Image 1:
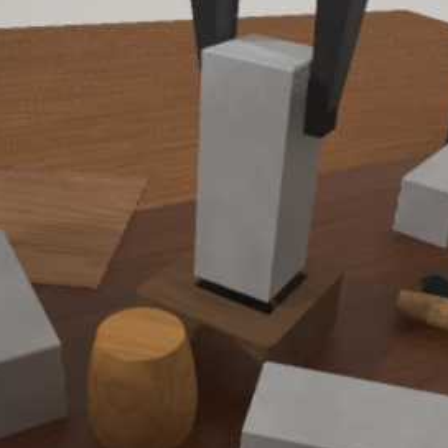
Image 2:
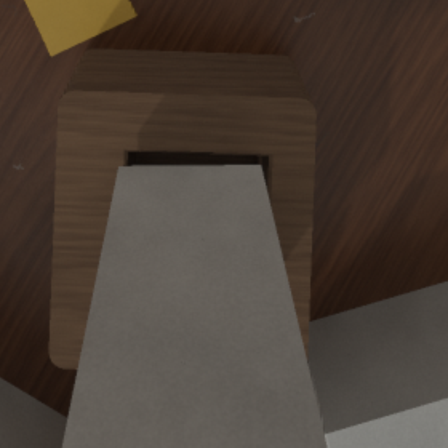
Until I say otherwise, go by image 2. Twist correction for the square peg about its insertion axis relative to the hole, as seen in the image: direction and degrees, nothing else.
clockwise 2°

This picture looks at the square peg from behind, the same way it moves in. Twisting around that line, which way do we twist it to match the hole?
Clockwise.

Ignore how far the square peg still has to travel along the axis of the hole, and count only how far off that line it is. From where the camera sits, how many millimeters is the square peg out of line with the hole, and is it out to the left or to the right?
1.6 mm, to the left

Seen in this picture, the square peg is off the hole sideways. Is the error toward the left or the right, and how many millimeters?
Toward the left, 1.6 mm

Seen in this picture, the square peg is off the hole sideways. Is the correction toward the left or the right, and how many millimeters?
Toward the right, 1.6 mm
